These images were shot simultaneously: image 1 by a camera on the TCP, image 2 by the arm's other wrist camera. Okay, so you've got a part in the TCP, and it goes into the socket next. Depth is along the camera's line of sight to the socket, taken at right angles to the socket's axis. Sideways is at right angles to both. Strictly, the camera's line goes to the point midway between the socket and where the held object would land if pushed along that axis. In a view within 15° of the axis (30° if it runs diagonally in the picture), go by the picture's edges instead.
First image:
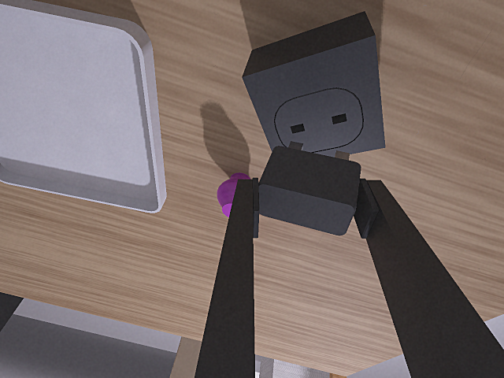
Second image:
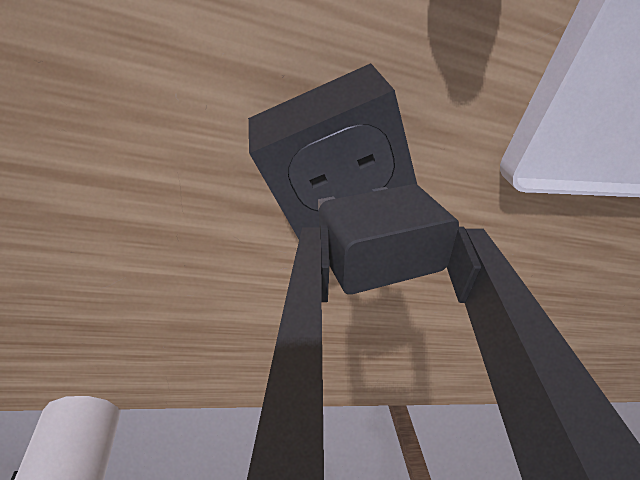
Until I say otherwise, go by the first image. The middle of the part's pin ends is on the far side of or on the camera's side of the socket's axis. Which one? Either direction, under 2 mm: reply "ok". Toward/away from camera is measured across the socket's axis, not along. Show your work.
The first image: leading end at [319, 149], socket at [317, 123]
The second image: leading end at [352, 196], socket at [342, 171]
Let g be the gap along the axis, d the offset away from the first image's camera, and s the offset to the right in the first image
s ≈ 0.3 mm
In the first image it looks 12.1 mm out along the axis: 0.54 g + 0.84 d = 12.1
In the second image it looks 10.3 mm out along the axis: 0.54 g - 0.83 d - 0.15 s = 10.3
Solving: g = 20.8 mm, d = 1.1 mm
Answer: ok

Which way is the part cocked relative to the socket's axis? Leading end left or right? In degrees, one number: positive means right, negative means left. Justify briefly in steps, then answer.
Leading end at [319, 149]
30 mm back along its center line: [306, 194]
If it were straight, that would be at [320, 194]
The difference has a component of 13.8 px left
At about 2.45 px/mm, that's 13.8 / 2.45 = 5.6 mm
Its tail end leans asin(5.6 / 30) = 11° that way, so its leading end points right
Answer: +11

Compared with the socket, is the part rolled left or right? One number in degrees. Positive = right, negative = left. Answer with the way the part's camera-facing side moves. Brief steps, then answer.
Across its leading end, its midline runs from [290, 143] to [348, 155]
Matched to the socket, that would run from [291, 151] to [349, 146]
So it's rolled about 21° right
Answer: +21

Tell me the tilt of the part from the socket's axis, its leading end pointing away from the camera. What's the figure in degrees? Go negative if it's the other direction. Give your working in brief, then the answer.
Leading end at [319, 149]
30 mm back along its center line: [306, 194]
If it were straight, that would be at [320, 194]
The difference has a component of 1.0 px away from the camera
At about 1.68 px/mm, that's 1.0 / 1.68 = 0.6 mm
Its tail end leans asin(0.6 / 30) = 1° that way, so its leading end points towards the camera
Answer: -1
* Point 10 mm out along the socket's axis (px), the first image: [318, 134]
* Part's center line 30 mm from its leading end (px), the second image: [388, 241]
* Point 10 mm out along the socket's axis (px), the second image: [347, 183]
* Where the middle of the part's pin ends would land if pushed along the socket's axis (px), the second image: [341, 169]
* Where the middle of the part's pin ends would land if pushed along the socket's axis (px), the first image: [318, 125]
